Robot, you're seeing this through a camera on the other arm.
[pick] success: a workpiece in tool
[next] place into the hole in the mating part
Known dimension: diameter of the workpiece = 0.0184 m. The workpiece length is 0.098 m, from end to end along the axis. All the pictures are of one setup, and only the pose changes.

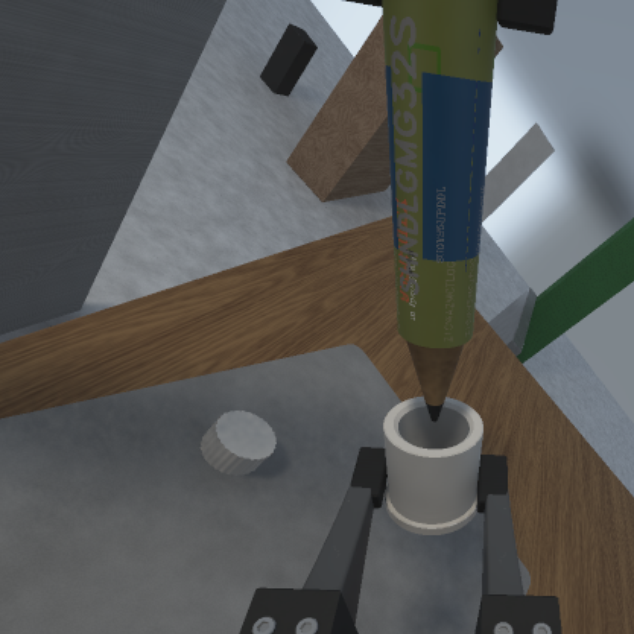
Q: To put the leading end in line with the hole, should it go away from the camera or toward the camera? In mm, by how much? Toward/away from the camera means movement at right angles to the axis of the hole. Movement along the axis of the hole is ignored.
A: 0.0 mm
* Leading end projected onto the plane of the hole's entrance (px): (434, 423)

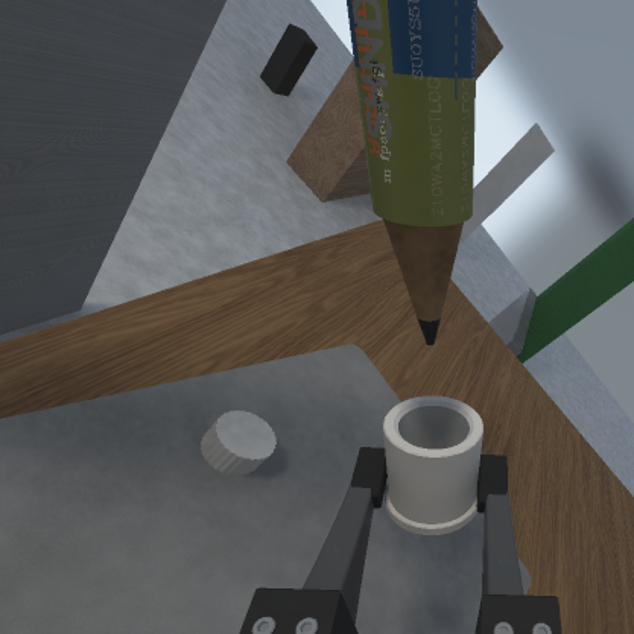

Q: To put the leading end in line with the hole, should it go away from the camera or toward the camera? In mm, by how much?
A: Away, 7.8 mm
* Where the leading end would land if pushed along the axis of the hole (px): (429, 440)

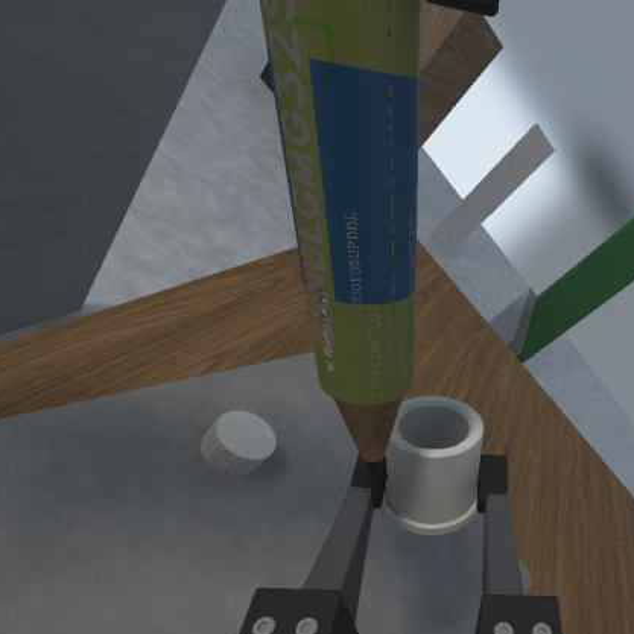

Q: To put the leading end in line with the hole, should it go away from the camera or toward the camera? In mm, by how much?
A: Away, 21.7 mm
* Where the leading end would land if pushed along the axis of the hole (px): (374, 478)
